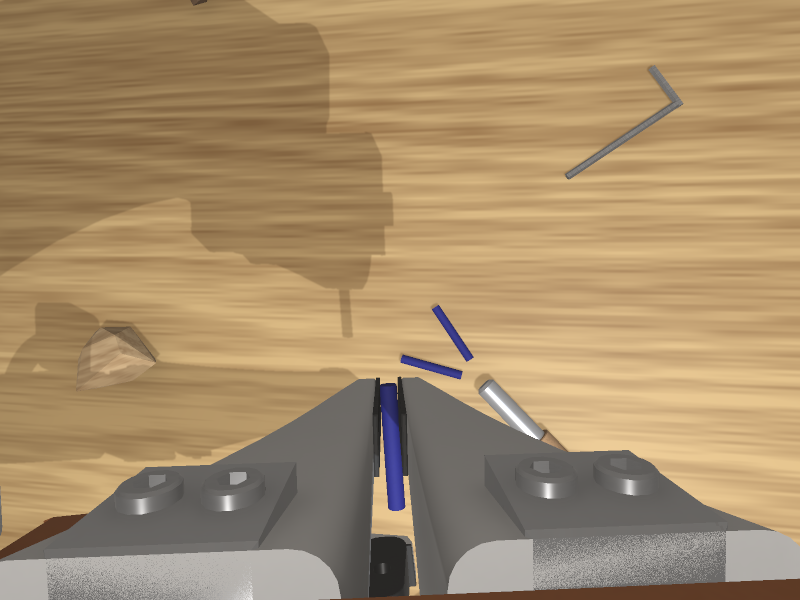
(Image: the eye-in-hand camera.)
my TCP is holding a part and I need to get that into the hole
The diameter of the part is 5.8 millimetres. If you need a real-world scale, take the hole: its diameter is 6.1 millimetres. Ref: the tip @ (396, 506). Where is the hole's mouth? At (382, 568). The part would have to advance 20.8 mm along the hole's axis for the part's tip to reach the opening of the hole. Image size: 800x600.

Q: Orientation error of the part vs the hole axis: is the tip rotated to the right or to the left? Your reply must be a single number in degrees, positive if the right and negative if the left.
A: 0
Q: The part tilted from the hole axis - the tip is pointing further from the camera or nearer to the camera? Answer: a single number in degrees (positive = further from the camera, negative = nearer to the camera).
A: 0
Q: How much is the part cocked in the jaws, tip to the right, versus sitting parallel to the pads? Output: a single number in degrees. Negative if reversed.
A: +3
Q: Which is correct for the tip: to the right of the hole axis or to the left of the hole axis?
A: right
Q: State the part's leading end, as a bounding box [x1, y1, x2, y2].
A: [388, 502, 405, 511]
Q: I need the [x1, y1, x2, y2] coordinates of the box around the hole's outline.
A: [373, 563, 391, 574]
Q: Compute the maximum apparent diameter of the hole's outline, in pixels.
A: 18
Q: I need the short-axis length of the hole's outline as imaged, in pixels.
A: 11
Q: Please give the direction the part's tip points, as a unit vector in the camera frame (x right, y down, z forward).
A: [0.07, 1.00, 0.03]
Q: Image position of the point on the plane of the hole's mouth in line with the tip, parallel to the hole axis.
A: (401, 567)
